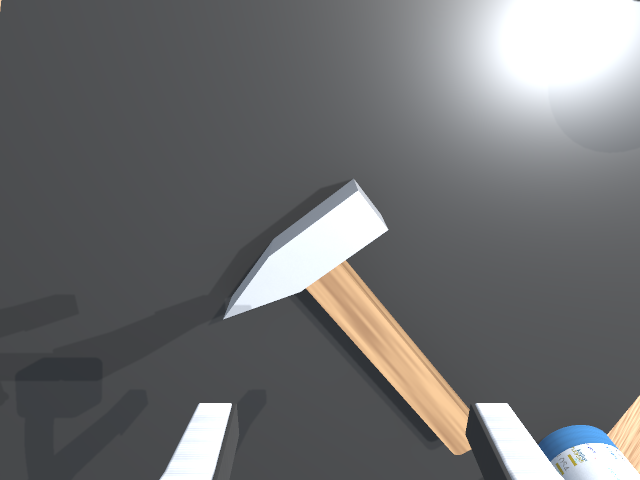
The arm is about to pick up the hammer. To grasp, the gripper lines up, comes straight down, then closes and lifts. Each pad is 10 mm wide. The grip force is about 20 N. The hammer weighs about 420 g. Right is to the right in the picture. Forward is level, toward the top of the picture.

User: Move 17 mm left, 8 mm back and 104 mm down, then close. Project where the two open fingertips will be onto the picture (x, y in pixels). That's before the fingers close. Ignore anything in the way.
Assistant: (242, 273) and (361, 273)

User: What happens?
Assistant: The fingers miss it, and close on air.

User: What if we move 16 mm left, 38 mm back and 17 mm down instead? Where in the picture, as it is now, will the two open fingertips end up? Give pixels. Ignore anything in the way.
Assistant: (206, 468) and (387, 467)

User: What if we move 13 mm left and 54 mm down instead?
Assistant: (230, 310) and (386, 310)

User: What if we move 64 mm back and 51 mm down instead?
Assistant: (269, 443) and (408, 443)
